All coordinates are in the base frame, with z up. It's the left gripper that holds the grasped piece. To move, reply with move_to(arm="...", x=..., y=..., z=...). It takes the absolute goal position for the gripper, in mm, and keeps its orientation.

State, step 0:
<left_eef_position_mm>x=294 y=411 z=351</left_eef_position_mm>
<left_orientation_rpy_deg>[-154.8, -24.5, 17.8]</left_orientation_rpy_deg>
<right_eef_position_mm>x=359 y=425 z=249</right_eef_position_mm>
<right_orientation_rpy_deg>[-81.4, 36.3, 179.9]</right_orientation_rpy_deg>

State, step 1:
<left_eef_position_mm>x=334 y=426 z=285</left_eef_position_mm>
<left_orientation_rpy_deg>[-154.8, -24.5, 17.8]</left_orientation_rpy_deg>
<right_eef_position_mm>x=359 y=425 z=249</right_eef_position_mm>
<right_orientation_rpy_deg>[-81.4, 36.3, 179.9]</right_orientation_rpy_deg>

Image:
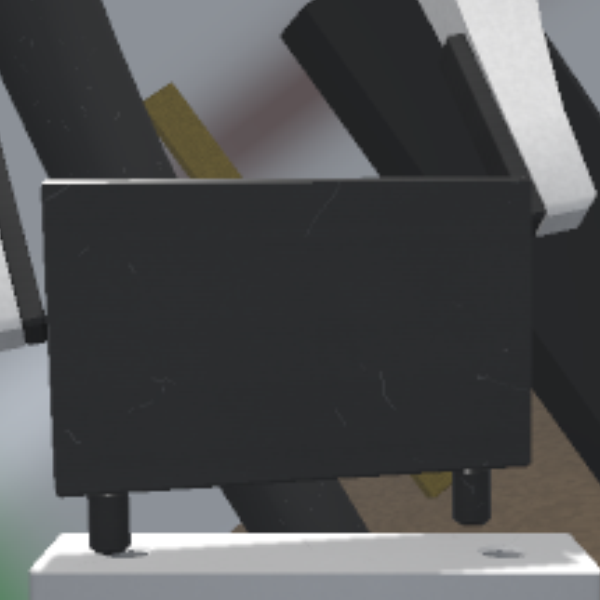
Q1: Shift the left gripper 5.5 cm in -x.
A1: move_to(arm="left", x=279, y=426, z=285)

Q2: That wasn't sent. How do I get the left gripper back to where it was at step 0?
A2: move_to(arm="left", x=294, y=411, z=351)

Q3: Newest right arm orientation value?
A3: [-81.4, 36.3, 179.9]
